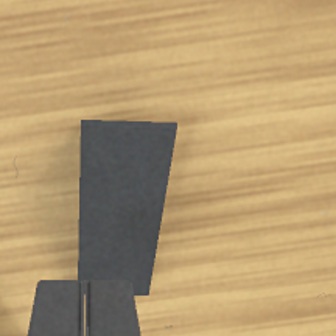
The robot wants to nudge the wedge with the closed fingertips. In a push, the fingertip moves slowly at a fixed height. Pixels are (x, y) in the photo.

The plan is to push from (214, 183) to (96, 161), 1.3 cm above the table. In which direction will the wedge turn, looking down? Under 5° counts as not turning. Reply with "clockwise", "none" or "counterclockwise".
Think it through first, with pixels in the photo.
In the photo, it goes mostly left.
The center of mass is at (119, 192).
The push's line passes above the center of mass.
Pushing left, above the center of mass, turns it counterclockwise.
Answer: counterclockwise
